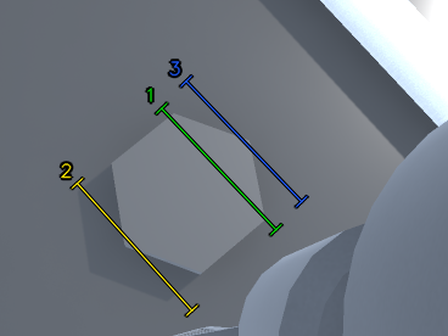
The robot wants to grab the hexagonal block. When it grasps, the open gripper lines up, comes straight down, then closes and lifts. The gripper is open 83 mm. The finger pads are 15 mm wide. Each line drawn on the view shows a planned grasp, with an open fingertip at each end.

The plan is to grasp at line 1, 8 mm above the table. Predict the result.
It's held firmly, and lifts cleanly.
